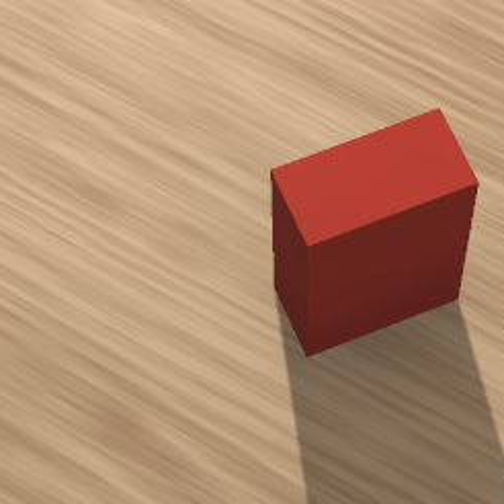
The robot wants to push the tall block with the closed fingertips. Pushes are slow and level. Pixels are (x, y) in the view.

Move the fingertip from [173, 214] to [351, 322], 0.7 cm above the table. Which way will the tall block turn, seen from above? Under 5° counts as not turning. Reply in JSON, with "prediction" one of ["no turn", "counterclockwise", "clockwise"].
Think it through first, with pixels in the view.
In the view, it goes mostly right.
The center of mass is at [370, 238]. Projected to the push's height, it's at [366, 284].
The push's line passes below the center of mass.
Pushing right, below the center of mass, turns it counterclockwise.
Answer: {"prediction": "counterclockwise"}
